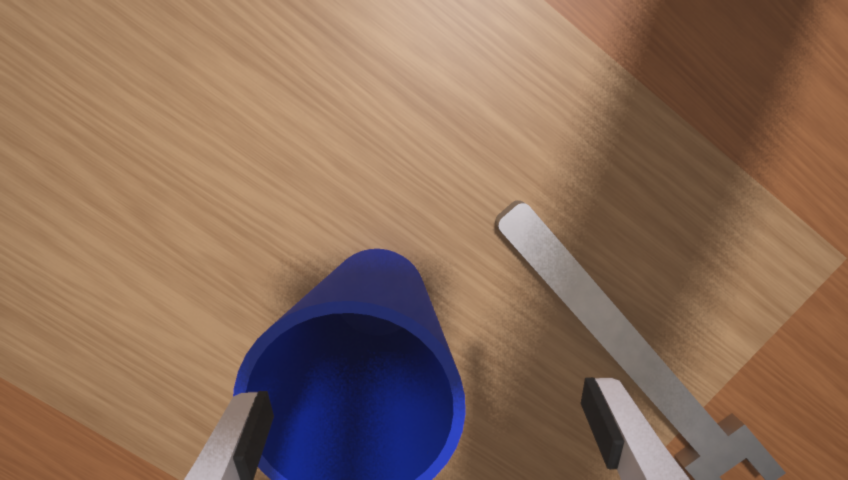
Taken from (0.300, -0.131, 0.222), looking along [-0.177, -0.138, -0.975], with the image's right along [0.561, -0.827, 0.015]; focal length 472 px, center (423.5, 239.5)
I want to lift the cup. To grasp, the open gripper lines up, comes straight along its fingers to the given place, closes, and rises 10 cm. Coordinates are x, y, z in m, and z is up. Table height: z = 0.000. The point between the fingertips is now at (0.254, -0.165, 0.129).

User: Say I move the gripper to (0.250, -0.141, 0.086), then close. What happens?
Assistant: It slips out as the fingers close.
